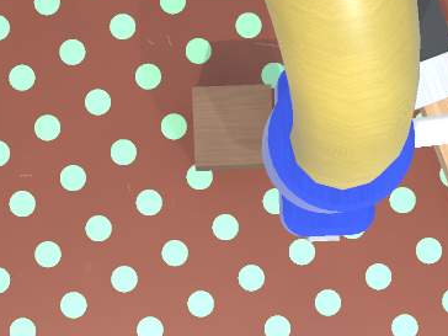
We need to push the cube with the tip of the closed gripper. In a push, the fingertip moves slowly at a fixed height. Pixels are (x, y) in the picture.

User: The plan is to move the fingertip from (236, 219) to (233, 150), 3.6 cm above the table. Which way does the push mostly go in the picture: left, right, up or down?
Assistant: up

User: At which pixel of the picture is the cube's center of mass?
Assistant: (232, 129)

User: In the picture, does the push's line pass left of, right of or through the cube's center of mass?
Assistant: Through it

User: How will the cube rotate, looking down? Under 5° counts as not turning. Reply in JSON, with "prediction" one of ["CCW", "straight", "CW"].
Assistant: {"prediction": "straight"}
